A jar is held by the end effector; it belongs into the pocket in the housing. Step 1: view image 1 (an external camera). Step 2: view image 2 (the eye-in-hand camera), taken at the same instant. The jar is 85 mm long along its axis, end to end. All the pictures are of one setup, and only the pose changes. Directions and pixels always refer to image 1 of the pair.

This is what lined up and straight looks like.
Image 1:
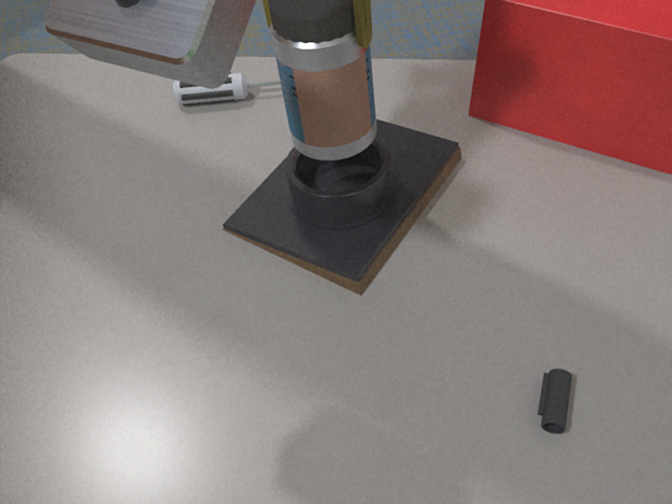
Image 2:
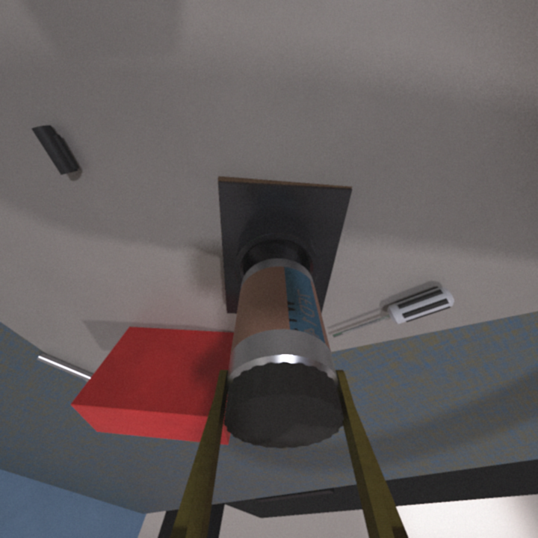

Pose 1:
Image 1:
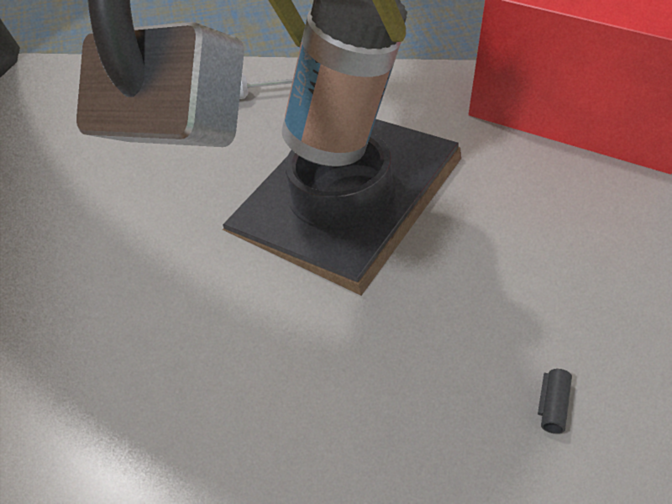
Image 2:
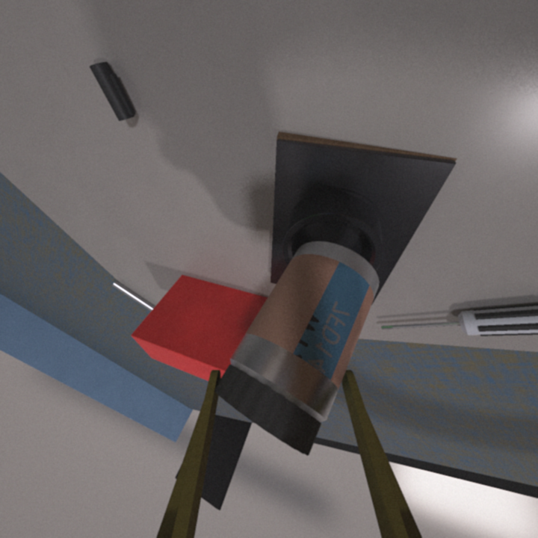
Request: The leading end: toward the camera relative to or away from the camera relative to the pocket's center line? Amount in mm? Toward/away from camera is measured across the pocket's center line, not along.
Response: 2.5 mm toward

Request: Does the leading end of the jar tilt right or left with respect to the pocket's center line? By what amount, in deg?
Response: 20° left

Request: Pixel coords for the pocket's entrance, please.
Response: [337, 160]
